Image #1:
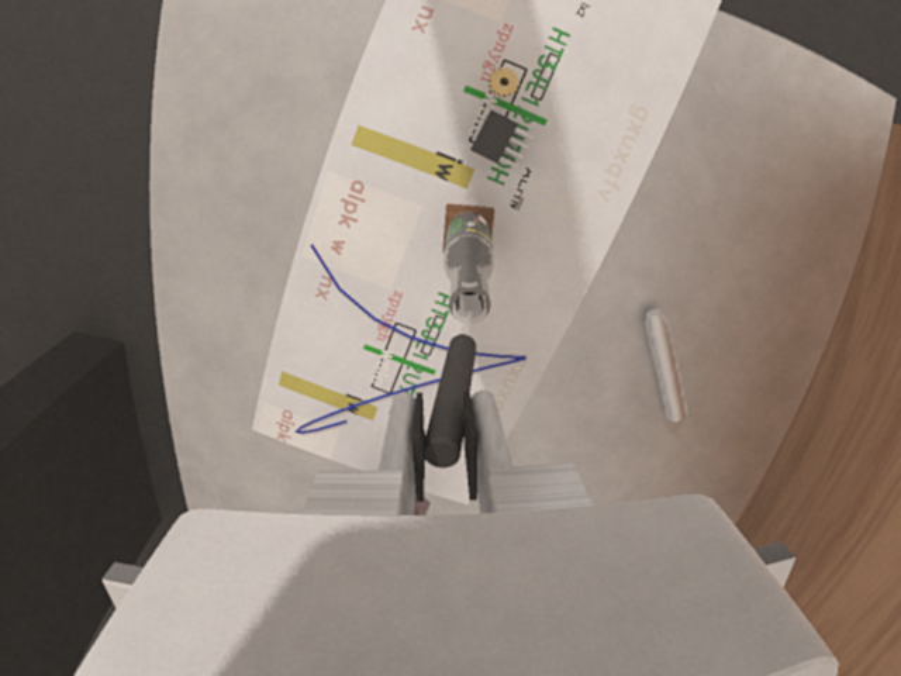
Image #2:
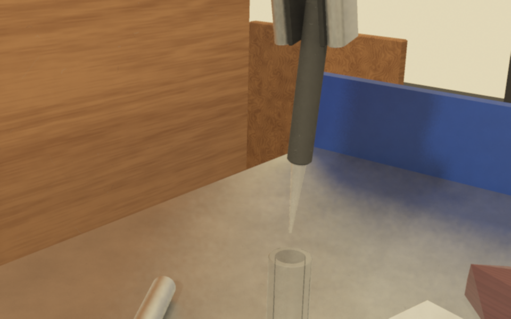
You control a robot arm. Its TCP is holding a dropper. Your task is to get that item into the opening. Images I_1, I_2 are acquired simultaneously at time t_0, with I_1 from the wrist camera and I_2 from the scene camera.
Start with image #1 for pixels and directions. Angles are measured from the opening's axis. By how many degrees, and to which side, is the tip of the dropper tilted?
4.7° to the right

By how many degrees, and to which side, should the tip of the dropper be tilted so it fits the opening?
4.7° to the left

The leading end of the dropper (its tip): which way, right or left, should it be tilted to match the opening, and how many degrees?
Left, 4.7°

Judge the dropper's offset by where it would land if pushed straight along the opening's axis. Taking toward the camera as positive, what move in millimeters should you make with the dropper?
-1 mm

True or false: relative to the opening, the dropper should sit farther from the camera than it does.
True

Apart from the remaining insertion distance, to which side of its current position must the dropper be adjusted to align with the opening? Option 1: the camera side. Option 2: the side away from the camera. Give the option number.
2
